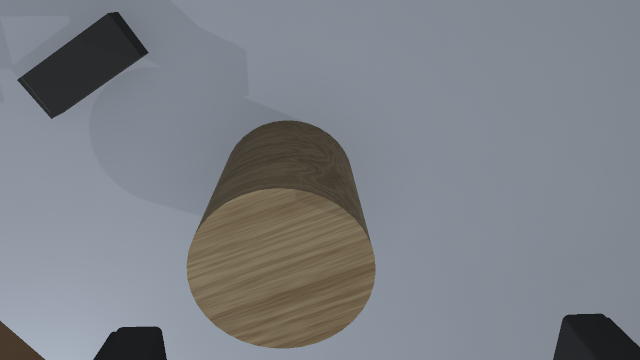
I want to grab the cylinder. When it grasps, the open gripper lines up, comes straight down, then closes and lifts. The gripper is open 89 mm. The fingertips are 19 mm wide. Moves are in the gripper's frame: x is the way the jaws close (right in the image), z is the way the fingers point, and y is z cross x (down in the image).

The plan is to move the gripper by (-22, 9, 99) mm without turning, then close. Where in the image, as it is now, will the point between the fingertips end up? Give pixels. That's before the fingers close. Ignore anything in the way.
(286, 208)

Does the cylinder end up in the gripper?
Yes

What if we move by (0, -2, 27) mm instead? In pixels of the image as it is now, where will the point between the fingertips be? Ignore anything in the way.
(351, 283)

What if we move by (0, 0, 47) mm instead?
(345, 250)

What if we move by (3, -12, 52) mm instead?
(353, 212)

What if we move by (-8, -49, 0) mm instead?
(325, 156)

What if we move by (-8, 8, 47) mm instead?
(322, 274)

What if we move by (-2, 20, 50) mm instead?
(337, 296)

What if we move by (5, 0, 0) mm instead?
(384, 357)
